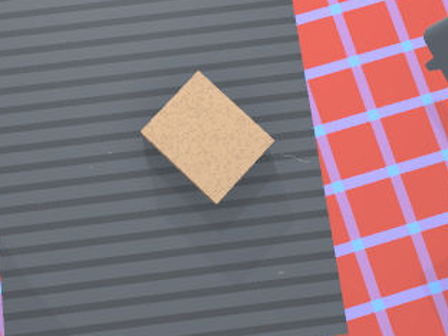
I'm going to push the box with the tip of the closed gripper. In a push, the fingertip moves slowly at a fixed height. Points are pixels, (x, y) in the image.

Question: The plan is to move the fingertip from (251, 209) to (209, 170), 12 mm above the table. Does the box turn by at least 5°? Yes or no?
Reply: Yes
